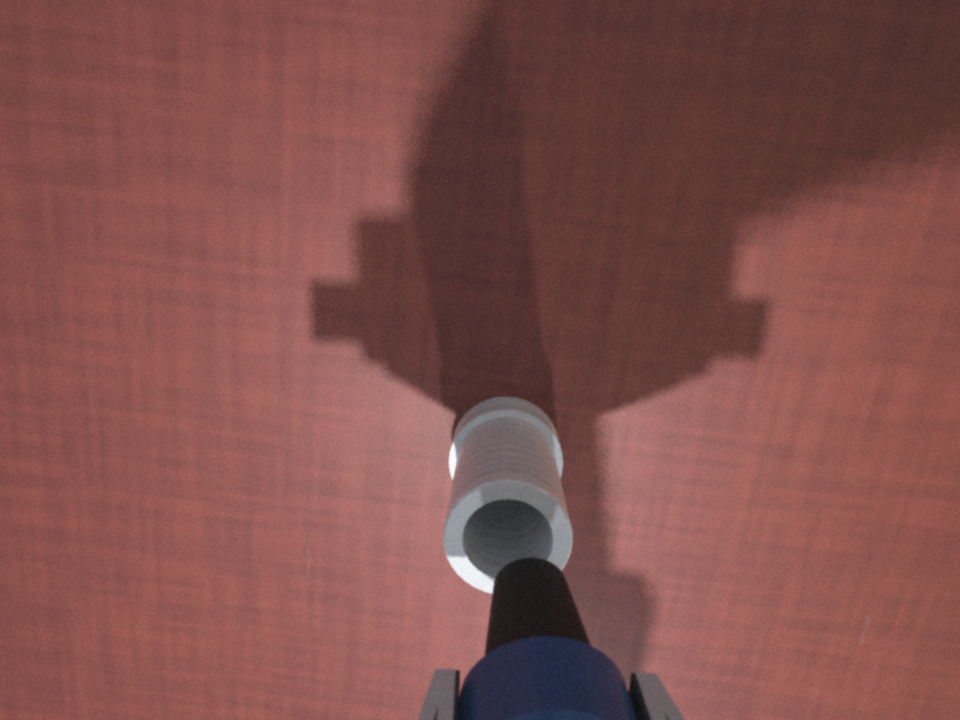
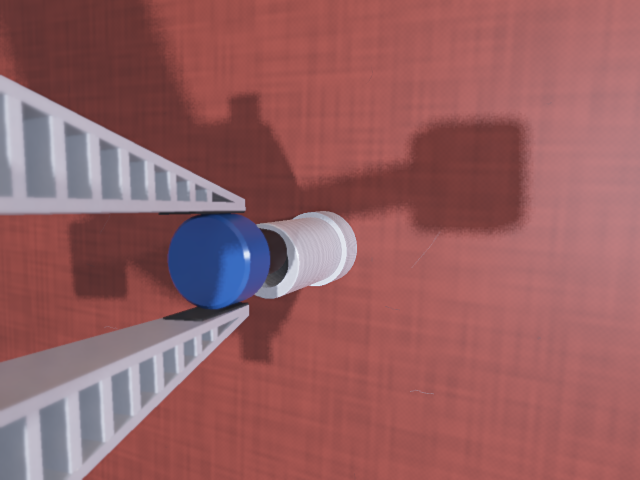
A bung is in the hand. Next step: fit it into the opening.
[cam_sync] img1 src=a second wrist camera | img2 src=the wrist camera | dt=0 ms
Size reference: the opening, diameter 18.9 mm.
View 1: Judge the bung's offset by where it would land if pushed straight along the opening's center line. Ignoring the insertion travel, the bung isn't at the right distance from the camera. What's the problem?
It's too far from the camera.
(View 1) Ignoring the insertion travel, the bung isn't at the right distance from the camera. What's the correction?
Bring it closer to the camera.
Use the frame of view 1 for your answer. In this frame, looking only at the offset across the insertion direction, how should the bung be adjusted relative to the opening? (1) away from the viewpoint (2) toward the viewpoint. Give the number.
2
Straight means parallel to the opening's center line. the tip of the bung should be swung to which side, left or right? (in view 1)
right
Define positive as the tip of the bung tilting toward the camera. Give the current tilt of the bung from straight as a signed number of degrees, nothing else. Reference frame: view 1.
5
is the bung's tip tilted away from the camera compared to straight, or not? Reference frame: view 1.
no
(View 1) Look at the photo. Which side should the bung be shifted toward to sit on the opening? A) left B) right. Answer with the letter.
A
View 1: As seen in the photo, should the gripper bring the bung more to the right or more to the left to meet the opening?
It should bring it more to the left.
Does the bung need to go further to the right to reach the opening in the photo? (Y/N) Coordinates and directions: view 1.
N
